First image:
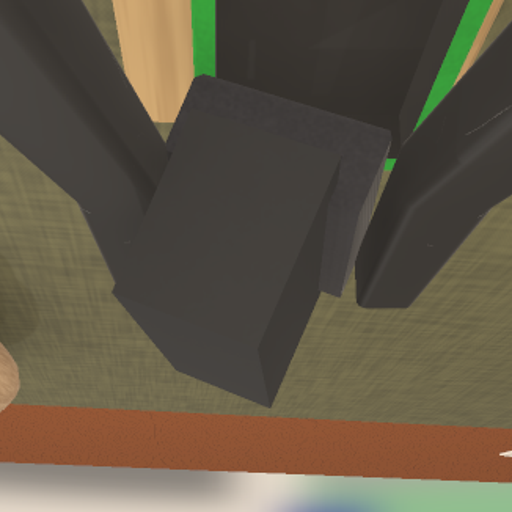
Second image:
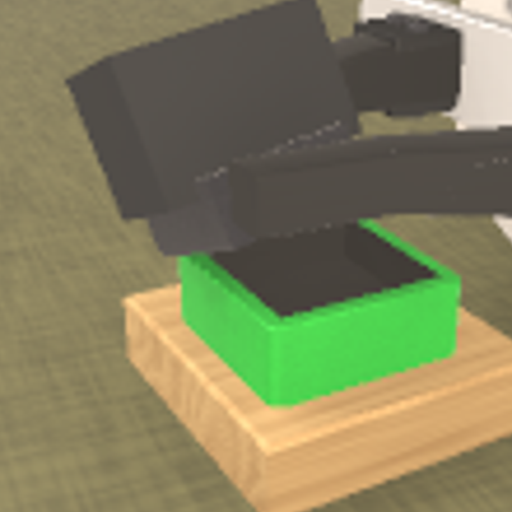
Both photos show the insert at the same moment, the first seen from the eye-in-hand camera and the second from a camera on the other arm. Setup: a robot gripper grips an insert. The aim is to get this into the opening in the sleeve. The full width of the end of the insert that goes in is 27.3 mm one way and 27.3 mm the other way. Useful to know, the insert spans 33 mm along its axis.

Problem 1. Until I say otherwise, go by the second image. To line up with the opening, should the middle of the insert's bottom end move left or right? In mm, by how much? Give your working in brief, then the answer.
Leading end at (263, 225), opening at (316, 261)
Gap along the axis ≈ 7.2 mm
Pushed straight in, it lands at (263, 263)
Its miss has a component of 53.1 px left
Scale that way ≈ 5.82 px/mm
Offset = 53.1 / 5.82 = 9.1 mm
=> 9.1 mm right

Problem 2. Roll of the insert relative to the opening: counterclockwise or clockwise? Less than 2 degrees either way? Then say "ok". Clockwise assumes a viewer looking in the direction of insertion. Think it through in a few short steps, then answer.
Across its leading end, its midline runs from (198, 254) to (323, 198)
Matched to the opening, that would run from (195, 254) to (326, 197)
So it's rolled about 6° counterclockwise
=> counterclockwise

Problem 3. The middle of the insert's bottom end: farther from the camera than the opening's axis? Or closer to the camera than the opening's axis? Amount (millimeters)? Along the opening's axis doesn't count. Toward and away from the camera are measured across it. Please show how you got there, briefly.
The second image: leading end at (263, 225), opening at (316, 261)
The first image: leading end at (293, 163), opening at (326, 73)
Let g be the gap along the axis, d the offset away from the second image's camera, and s the offset to the right in the second image
s ≈ -9.1 mm
In the second image it looks 6.0 mm out along the axis: 0.91 g + 0.42 d + 0.01 s = 6.0
In the first image it looks 10.4 mm out along the axis: 0.68 g - 0.49 d - 0.55 s = 10.4
Solving: g = 7.2 mm, d = -1.0 mm
=> 1.0 mm closer

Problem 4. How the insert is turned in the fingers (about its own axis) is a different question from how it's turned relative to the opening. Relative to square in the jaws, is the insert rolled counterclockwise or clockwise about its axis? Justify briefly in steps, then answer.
Across its leading end, its midline runs from (198, 254) to (323, 198)
Square in the fingers, that would run from (194, 254) to (328, 197)
So it's rolled about 8° counterclockwise
=> counterclockwise

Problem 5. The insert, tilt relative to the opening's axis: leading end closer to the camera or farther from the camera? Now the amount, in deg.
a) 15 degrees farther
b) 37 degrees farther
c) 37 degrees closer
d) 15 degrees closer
d

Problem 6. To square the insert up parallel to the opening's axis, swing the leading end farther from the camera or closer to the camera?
farther

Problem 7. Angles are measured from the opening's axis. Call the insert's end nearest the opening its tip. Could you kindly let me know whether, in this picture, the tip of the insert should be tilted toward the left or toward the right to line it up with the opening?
The tip should be tilted toward the left.

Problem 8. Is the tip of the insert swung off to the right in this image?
Yes.
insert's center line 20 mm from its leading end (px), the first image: (241, 283)
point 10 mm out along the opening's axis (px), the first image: (328, 133)
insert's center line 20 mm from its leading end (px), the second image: (220, 111)
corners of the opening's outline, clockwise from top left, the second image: (196, 246), (346, 214), (442, 276), (280, 318)
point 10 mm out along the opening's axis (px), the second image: (317, 207)
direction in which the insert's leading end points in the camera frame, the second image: [0.33, 0.92, 0.20]
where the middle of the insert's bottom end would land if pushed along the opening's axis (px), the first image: (293, 123)

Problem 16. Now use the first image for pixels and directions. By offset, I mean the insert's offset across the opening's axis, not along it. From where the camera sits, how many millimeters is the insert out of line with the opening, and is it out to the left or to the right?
4.9 mm, to the left
